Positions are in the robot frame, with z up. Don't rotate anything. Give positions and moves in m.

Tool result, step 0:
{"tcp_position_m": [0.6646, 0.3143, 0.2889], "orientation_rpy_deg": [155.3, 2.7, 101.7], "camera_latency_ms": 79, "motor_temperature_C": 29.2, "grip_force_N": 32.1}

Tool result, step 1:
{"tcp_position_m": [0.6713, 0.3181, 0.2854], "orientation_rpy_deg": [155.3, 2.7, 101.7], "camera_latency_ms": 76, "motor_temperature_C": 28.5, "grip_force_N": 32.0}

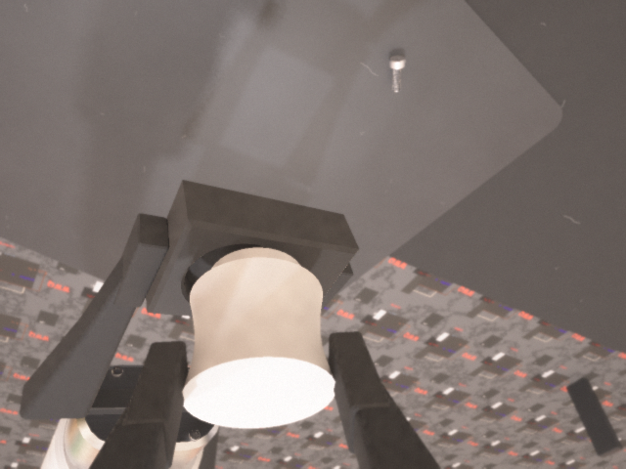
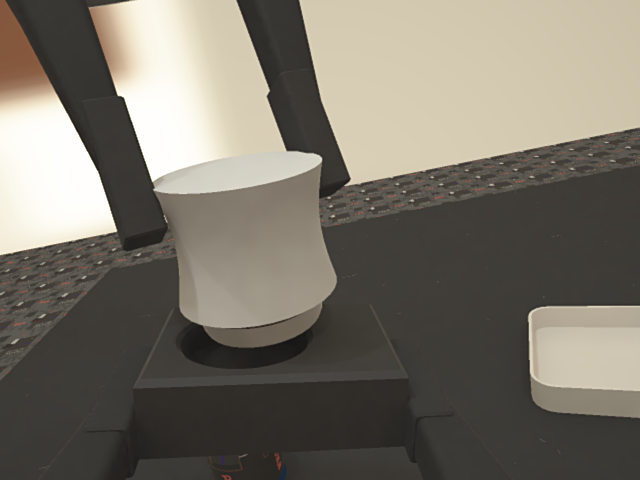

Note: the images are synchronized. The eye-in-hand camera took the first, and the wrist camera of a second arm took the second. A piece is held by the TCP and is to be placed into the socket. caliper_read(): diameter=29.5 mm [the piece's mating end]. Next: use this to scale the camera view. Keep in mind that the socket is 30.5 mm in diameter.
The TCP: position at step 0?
[0.6646, 0.3143, 0.2889]
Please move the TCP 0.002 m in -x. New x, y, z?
[0.6693, 0.3181, 0.2854]
